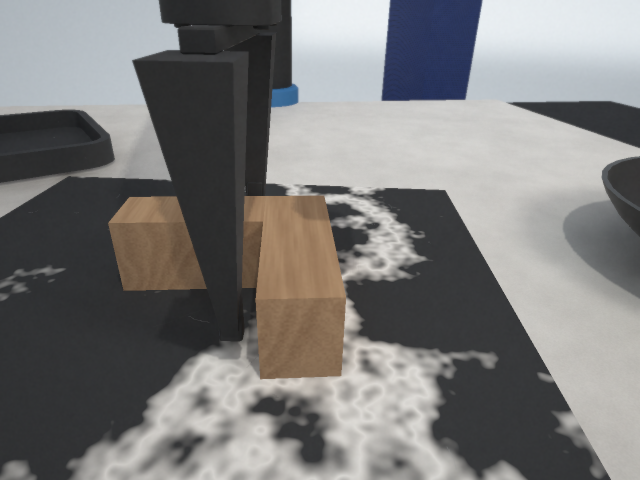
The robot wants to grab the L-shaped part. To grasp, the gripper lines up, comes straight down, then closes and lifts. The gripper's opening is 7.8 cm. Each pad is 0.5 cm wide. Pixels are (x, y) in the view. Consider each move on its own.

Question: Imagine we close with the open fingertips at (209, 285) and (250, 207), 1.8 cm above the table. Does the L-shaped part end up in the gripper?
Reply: Yes

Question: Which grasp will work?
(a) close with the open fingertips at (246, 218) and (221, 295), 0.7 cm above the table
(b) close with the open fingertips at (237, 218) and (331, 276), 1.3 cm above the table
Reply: (a)

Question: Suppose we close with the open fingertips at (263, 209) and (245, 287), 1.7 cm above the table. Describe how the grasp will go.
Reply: It's held firmly, and lifts cleanly.

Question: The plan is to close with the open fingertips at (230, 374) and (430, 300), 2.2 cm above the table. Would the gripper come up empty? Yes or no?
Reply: Yes

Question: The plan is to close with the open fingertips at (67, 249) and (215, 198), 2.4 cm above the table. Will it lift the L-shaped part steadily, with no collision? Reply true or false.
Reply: false

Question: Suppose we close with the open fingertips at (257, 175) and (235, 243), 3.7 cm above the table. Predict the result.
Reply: The fingers miss it, and close on air.

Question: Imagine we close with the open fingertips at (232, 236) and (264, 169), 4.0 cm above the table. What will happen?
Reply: The fingers miss it, and close on air.

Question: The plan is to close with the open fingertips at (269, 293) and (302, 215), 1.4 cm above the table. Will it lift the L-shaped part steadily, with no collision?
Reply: No.
